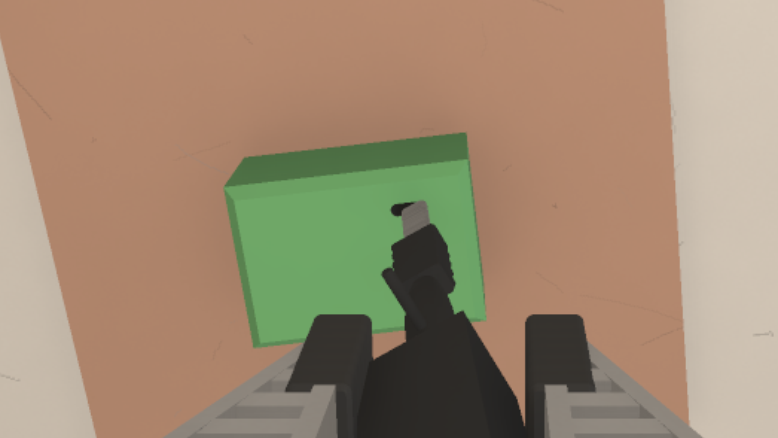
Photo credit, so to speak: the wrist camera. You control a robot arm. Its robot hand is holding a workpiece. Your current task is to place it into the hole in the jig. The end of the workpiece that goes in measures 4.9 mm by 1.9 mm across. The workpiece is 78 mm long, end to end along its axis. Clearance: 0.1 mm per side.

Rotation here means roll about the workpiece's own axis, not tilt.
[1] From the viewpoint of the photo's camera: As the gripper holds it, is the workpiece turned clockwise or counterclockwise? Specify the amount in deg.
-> 28 degrees counterclockwise
